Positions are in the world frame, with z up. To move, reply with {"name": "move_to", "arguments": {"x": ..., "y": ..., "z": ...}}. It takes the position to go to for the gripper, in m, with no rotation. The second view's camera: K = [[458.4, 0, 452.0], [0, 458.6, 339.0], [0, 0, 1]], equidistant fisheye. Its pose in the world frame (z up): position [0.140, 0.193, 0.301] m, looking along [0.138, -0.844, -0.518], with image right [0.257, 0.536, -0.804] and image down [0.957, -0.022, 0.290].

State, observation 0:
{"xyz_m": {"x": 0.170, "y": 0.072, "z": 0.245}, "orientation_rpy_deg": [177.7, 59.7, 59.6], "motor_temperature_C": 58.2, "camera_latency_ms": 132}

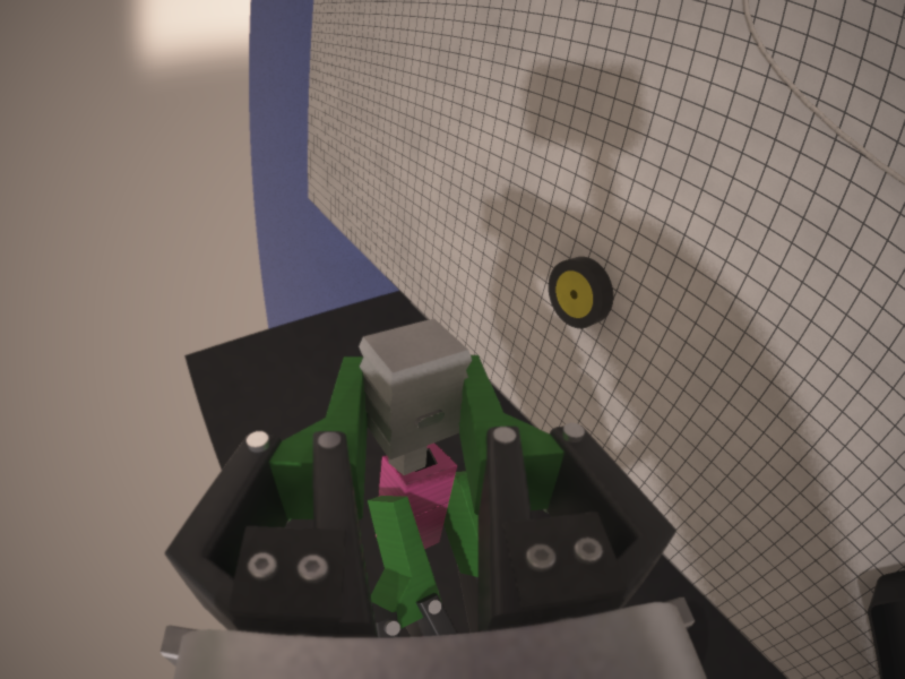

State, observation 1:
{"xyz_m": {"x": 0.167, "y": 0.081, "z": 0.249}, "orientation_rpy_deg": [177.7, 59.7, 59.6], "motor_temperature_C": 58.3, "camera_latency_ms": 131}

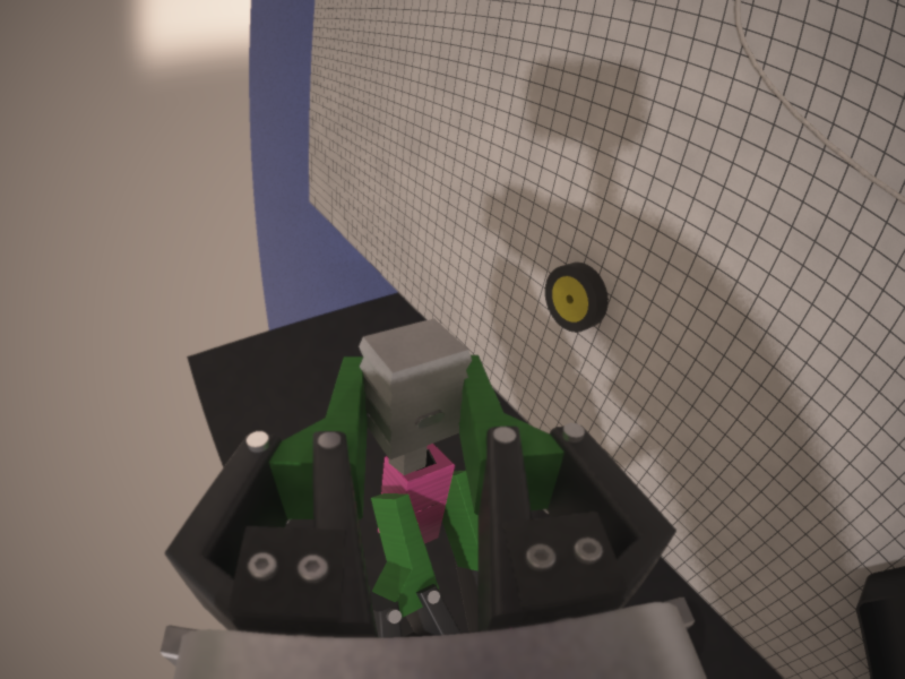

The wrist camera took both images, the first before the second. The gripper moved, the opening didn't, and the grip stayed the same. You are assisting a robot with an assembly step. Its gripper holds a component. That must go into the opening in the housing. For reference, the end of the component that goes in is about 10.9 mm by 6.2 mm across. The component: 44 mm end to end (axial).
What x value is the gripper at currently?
0.167

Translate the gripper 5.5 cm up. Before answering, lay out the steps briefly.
Now at {"x": 0.167, "y": 0.081, "z": 0.249}
Move by {"x": 0.000, "y": 0.000, "z": 0.055}
x: 0.167 + 0.000 = 0.167
y: 0.081 + 0.000 = 0.081
z: 0.249 + 0.055 = 0.304
Final answer: {"name": "move_to", "arguments": {"x": 0.167, "y": 0.081, "z": 0.304}}
